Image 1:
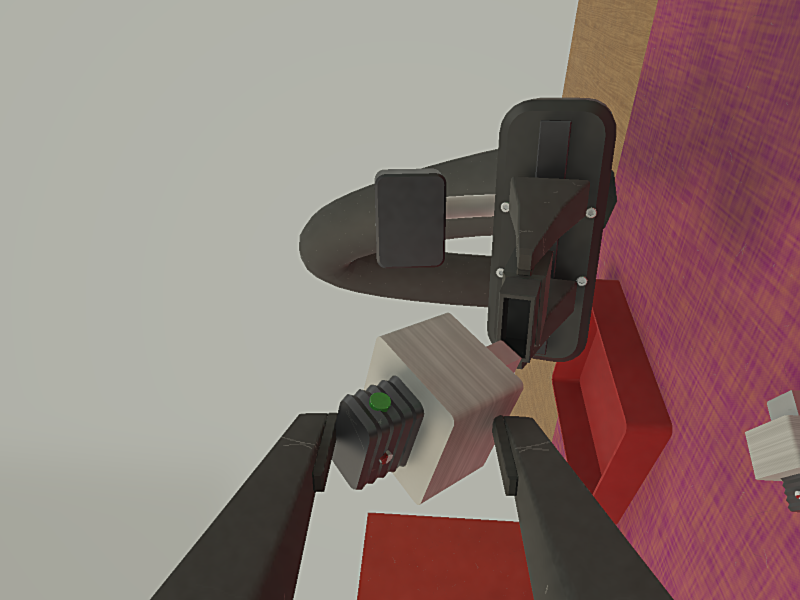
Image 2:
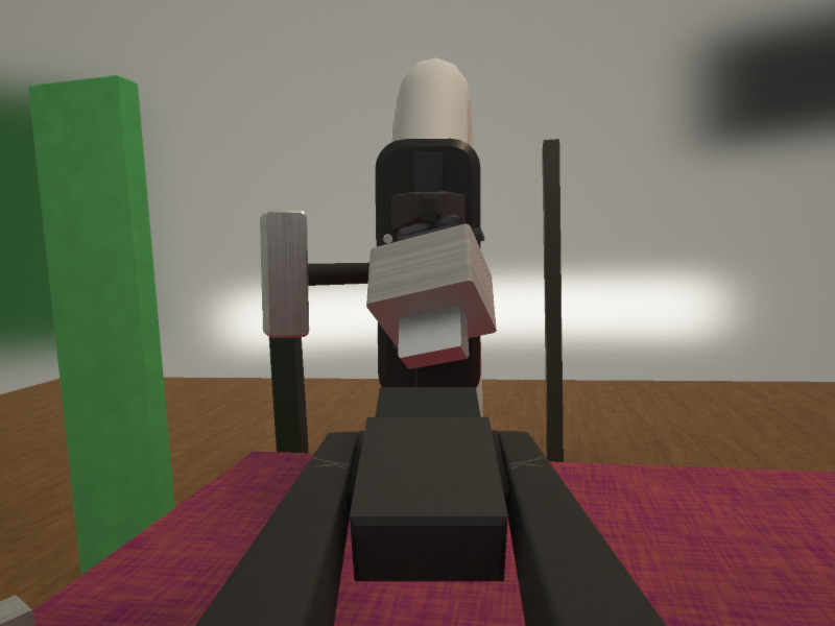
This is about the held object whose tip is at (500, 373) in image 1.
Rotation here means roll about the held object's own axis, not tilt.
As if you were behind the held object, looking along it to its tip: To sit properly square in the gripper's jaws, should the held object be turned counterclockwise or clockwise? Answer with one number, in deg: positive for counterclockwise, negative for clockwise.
20
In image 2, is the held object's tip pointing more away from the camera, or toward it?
toward
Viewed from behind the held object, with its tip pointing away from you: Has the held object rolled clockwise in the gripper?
yes
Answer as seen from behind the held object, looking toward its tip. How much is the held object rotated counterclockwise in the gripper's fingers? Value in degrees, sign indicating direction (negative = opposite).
-20
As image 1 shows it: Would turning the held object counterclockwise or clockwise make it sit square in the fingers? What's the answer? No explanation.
counterclockwise
